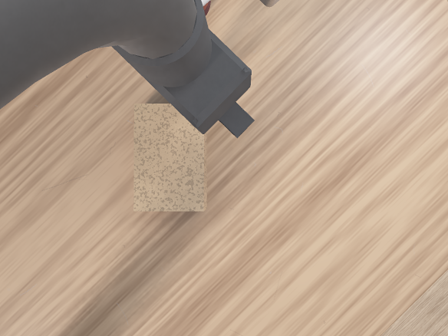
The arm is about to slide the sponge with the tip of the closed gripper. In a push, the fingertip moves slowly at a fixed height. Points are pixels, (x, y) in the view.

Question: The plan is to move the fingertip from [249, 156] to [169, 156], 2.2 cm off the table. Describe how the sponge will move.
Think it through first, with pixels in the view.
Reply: In the view, it goes mostly left.
The center of mass is at [171, 157].
The push's line passes through the center of mass.
Pushing left, through the center of mass, slides it with almost no turn.
Answer: It slides along with almost no turn.
